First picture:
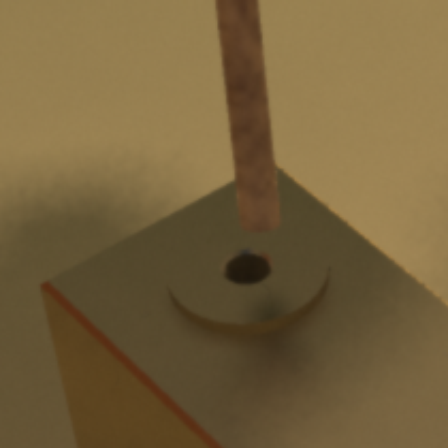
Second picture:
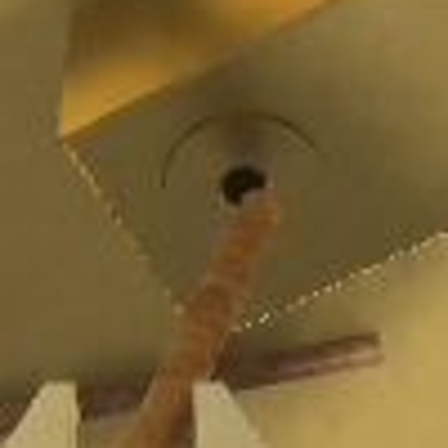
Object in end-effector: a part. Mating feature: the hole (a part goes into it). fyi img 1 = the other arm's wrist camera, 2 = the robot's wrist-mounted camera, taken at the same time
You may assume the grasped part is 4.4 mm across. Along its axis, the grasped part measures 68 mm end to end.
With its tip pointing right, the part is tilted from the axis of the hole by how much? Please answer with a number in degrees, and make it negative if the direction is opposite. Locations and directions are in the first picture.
0
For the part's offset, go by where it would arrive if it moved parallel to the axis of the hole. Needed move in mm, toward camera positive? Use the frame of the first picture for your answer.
-1.3 mm
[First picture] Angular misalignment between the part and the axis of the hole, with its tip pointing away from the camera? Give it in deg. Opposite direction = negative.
-18
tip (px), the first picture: [260, 224]
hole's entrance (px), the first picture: [247, 266]
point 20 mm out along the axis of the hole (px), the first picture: [230, 115]
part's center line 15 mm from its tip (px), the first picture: [245, 84]
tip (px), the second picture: [261, 207]
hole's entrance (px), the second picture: [244, 189]
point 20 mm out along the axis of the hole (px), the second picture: [257, 295]
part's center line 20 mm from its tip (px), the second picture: [212, 313]
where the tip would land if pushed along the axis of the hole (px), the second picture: [257, 174]
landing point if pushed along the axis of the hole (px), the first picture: [265, 272]
